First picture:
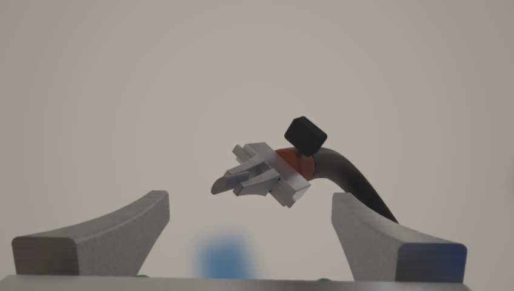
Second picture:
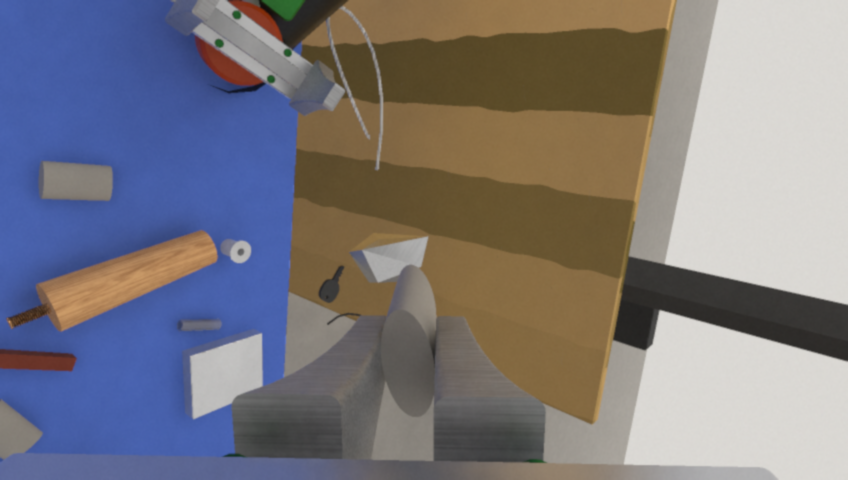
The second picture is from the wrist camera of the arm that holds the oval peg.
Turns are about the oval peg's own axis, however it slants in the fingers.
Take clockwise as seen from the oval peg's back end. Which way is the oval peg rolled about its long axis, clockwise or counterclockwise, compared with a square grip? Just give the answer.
Counterclockwise
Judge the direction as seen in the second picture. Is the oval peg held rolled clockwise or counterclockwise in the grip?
Counterclockwise
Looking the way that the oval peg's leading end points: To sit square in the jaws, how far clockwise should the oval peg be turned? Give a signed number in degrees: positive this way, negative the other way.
9.2
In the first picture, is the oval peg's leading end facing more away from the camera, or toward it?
Toward
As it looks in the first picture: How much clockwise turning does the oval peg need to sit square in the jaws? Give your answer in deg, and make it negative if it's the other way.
-9.2
